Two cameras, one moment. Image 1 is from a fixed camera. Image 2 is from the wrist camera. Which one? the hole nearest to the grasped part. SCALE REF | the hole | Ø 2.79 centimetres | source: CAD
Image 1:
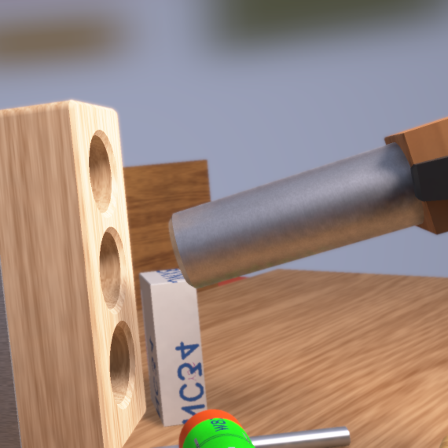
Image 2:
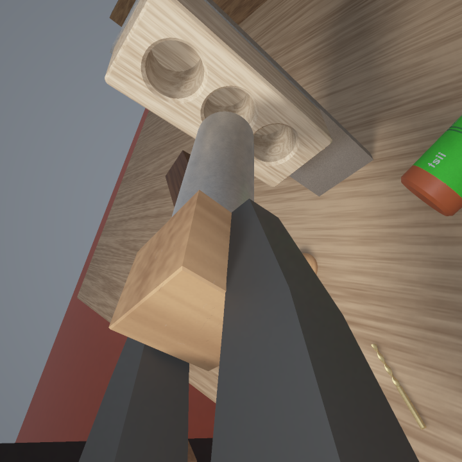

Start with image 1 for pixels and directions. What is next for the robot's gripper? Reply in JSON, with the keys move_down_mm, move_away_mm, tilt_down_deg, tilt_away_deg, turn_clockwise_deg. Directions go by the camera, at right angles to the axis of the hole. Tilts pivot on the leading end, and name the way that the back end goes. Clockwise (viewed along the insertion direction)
{"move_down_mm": 4.9, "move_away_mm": 0.7, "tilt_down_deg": 14, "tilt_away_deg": -2, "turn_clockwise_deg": 0}
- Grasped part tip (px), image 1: (180, 252)
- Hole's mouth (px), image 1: (113, 270)
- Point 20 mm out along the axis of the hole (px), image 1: (168, 267)
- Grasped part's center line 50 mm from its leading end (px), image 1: (324, 208)
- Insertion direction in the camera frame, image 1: [-0.95, 0.07, 0.31]
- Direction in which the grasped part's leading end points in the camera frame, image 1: [-0.92, 0.30, 0.25]
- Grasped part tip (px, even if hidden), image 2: (225, 137)
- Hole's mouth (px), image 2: (229, 113)
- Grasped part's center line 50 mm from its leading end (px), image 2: (216, 198)
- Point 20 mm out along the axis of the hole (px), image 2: (232, 137)
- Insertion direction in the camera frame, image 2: [-0.07, -0.80, 0.60]
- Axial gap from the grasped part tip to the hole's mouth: 24.8 mm
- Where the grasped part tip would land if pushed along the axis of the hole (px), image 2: (222, 108)
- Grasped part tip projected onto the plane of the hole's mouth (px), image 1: (112, 256)
